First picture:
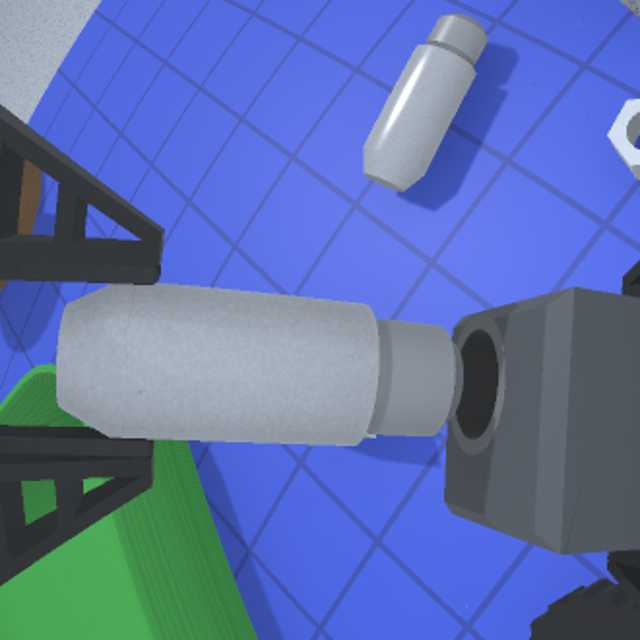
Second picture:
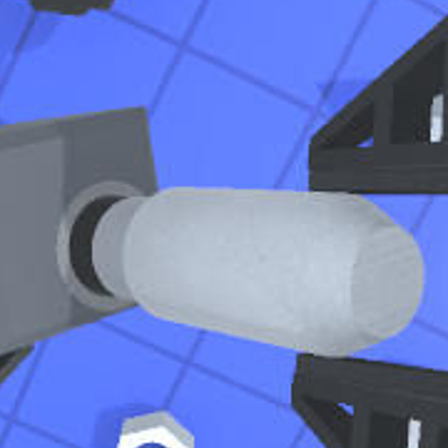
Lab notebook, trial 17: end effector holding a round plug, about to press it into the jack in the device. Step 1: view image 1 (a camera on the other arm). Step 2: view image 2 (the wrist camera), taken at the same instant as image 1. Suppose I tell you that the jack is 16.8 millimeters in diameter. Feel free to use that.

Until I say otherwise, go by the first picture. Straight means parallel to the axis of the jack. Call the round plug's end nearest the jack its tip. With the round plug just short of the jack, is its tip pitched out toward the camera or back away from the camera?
Back away from the camera

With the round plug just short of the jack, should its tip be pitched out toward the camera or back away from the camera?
Out toward the camera
